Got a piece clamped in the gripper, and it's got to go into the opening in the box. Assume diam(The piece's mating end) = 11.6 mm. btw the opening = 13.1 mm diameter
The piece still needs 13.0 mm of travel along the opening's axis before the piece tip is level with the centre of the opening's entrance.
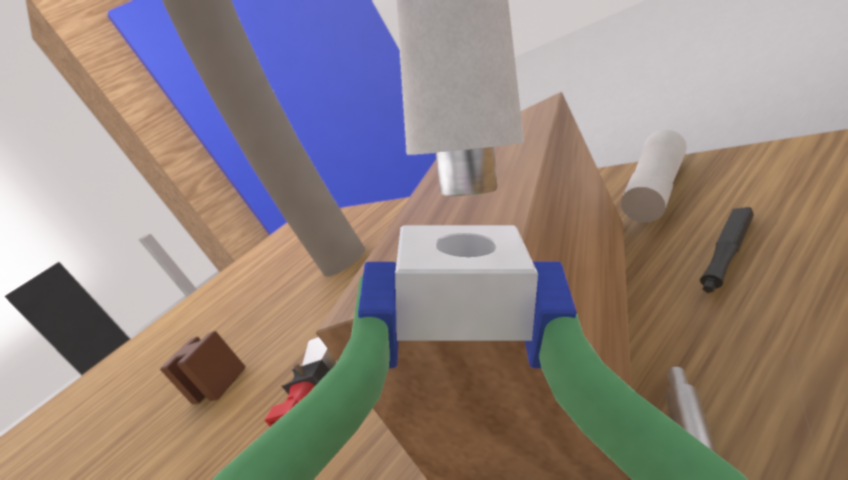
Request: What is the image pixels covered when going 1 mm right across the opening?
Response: 4.6

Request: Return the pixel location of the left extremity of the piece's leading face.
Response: (441,195)

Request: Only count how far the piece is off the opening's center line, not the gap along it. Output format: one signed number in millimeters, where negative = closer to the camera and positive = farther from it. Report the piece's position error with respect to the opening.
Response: -4.0

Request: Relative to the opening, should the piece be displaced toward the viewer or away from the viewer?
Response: Away from the viewer

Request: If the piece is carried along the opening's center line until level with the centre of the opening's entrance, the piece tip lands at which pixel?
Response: (466,251)

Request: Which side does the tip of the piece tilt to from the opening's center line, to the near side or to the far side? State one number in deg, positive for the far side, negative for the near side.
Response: -11

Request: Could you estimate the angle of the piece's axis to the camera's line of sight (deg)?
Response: 84

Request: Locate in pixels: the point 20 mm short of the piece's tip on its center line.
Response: (459,90)

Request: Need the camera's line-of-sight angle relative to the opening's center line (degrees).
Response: 67

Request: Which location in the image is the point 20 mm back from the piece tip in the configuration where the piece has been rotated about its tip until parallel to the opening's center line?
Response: (472,89)

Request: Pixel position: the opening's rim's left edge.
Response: (436,243)

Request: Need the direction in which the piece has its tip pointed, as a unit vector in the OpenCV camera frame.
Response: [0.10, 0.98, 0.18]

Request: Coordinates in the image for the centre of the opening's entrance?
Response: (466,244)

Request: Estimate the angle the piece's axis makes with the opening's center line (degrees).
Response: 13
